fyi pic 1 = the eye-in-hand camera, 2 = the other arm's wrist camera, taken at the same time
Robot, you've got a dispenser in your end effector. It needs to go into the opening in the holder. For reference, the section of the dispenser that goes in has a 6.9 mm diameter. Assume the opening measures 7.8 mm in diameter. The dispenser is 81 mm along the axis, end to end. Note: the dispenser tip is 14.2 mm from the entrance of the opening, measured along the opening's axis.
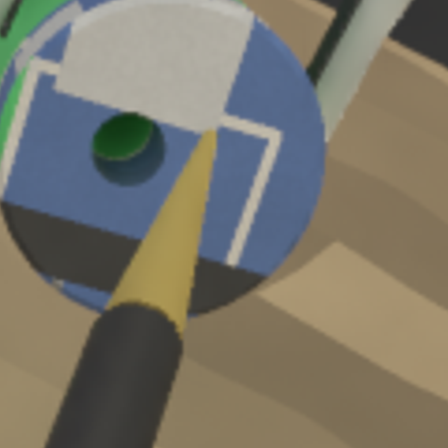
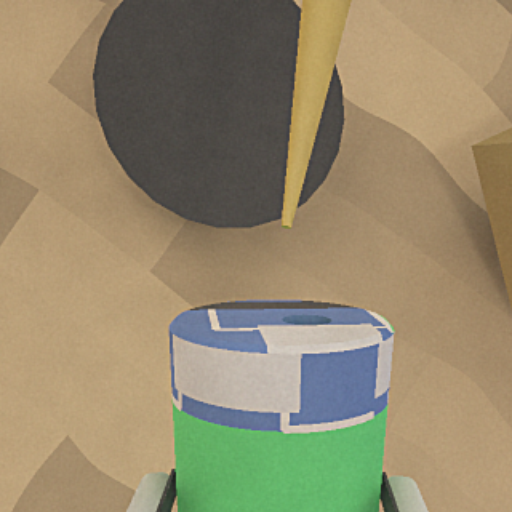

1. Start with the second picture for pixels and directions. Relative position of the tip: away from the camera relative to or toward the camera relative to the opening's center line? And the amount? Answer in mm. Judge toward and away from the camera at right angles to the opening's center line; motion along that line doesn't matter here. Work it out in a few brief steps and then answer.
The second picture: tip at (286, 227), opening at (307, 319)
The first picture: tip at (210, 135), opening at (128, 149)
Let g be the gap along the axis, d the offset away from the second picture's camera, and s the offset to the right in the second picture
s ≈ -3.4 mm
In the second picture it looks 12.4 mm out along the axis: 0.98 g + 0.21 d = 12.4
In the first picture it looks 7.6 mm across the axis (right is positive): -0.78 d - 0.62 s = 7.6
Solving: g = 14.2 mm, d = -7.0 mm
Answer: toward, 7.0 mm
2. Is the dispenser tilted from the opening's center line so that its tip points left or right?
left
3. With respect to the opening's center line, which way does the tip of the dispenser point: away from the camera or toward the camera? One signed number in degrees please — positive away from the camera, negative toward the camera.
-23
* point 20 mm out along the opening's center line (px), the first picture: (151, 201)
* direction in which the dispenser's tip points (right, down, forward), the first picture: [0.23, -0.64, 0.73]
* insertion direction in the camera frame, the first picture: [-0.08, -0.42, 0.90]
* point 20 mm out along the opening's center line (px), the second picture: (311, 180)
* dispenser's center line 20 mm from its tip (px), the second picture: (312, 82)
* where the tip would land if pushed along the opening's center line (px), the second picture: (284, 329)
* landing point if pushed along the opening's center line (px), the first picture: (189, 103)
